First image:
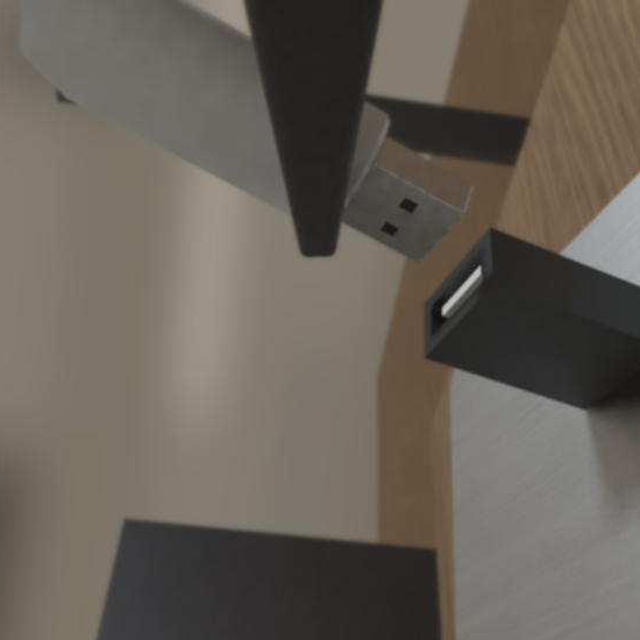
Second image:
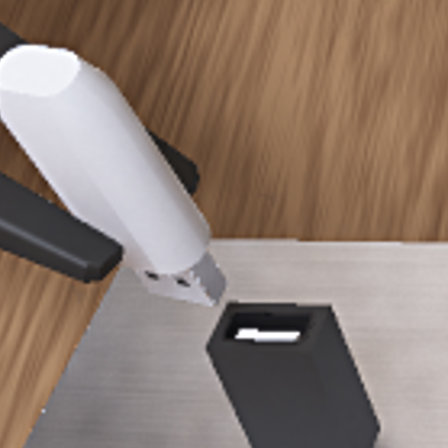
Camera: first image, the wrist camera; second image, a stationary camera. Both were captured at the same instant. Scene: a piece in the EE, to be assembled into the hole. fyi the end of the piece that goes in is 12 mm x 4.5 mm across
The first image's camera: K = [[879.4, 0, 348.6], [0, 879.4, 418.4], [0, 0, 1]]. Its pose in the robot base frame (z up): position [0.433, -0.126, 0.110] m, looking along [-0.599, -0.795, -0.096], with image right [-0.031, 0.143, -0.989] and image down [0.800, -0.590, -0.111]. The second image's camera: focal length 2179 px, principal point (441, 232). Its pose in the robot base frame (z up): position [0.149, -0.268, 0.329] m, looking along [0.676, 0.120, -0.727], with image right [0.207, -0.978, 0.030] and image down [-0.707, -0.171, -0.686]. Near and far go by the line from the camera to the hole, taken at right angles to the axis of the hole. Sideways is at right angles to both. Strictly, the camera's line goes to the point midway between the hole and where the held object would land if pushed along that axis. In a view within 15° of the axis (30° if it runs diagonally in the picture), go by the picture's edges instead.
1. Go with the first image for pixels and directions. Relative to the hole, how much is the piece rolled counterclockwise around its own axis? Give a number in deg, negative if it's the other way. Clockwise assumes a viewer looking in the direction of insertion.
-10

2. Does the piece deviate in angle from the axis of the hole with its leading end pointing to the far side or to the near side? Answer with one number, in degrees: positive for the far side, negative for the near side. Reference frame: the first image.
-9

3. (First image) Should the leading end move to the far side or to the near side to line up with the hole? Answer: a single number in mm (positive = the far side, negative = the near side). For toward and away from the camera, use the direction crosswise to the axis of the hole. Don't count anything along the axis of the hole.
+7

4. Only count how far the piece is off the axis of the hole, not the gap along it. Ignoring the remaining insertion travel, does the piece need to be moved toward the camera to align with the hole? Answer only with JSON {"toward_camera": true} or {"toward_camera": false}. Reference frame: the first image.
{"toward_camera": false}

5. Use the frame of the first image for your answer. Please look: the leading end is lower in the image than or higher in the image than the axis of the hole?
Higher

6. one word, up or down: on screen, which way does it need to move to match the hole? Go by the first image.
down
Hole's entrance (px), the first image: (455, 294)
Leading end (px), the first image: (445, 226)
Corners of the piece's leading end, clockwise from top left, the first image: (474, 184), (465, 213), (418, 264), (428, 237)
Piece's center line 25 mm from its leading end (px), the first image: (256, 122)
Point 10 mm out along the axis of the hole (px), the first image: (388, 270)
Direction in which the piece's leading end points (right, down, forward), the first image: [0.88, 0.42, 0.21]
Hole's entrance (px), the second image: (268, 326)
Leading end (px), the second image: (189, 287)
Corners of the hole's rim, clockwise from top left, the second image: (235, 312), (313, 314), (301, 341), (223, 338)
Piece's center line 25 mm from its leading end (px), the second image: (119, 188)
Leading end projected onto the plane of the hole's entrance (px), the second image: (206, 324)
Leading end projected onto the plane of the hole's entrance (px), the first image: (499, 246)

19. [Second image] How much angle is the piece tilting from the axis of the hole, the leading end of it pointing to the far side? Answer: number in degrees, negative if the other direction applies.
+10
